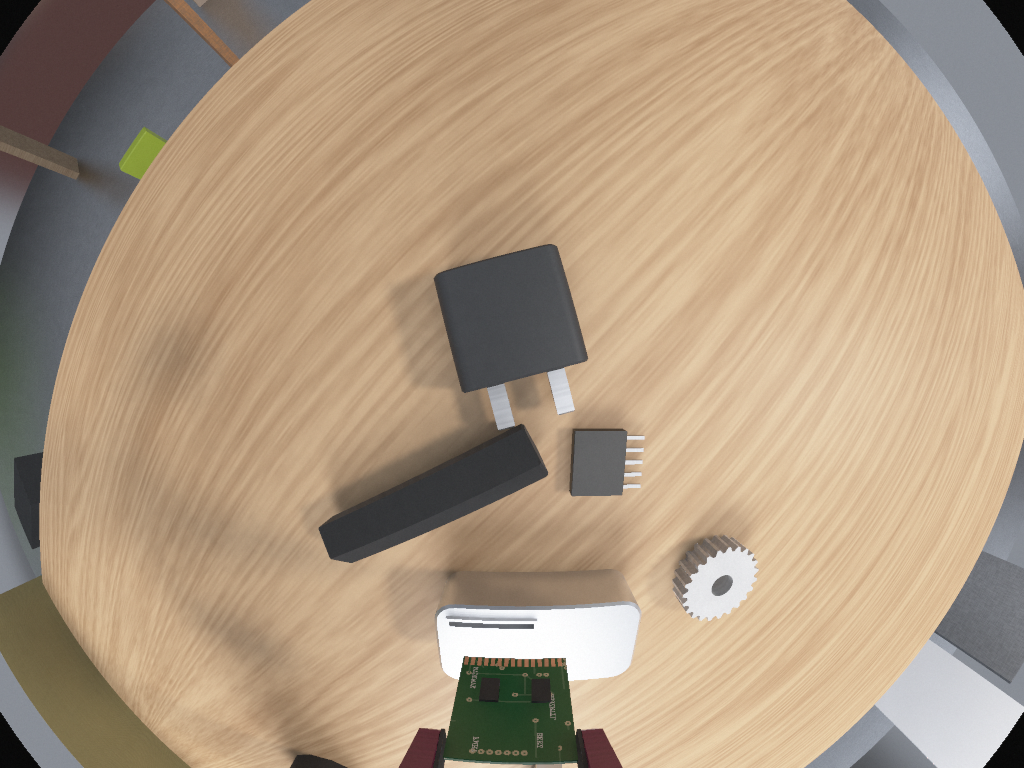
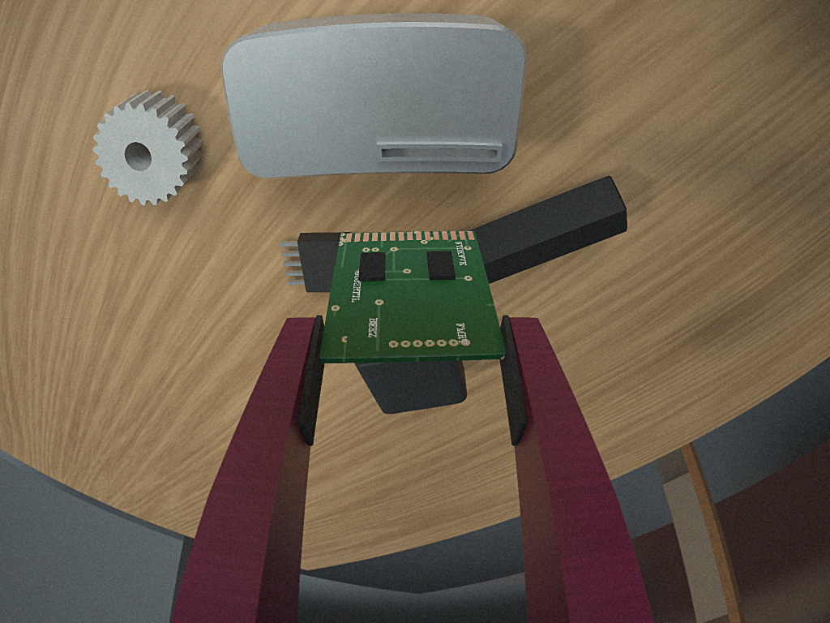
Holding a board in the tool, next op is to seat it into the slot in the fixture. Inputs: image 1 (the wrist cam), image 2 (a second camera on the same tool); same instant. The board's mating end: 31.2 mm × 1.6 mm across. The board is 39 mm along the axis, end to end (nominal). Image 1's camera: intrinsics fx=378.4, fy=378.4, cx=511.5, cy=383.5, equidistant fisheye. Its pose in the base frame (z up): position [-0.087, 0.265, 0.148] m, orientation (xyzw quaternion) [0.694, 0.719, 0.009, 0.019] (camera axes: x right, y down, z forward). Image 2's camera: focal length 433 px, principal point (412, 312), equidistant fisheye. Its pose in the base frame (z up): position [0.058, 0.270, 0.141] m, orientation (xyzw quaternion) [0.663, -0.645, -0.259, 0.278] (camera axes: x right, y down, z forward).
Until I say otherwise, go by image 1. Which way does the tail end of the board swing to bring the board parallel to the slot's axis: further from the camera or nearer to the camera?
nearer

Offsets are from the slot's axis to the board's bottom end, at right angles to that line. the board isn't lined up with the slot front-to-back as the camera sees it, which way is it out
forward, toward the camera

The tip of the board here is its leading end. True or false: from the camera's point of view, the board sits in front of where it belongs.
True

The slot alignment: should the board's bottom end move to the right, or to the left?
left
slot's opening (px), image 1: (491, 626)
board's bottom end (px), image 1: (514, 659)
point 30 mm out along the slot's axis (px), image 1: (485, 680)
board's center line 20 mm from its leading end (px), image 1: (512, 707)
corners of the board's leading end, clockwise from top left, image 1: (463, 655), (565, 657), (565, 660), (463, 658)
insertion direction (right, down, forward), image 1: [0.02, -0.04, 1.00]
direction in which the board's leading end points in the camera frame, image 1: [0.03, -0.08, 1.00]
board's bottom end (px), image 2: (407, 233)
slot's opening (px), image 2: (439, 152)
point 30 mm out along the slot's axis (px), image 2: (449, 207)
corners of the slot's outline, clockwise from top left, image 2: (381, 148), (497, 149), (496, 158), (381, 157)
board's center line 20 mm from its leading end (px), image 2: (410, 287)
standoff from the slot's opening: 27.9 mm
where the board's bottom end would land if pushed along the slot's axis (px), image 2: (407, 179)
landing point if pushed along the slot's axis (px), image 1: (515, 609)

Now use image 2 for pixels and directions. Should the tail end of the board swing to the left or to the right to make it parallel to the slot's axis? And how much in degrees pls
1° left
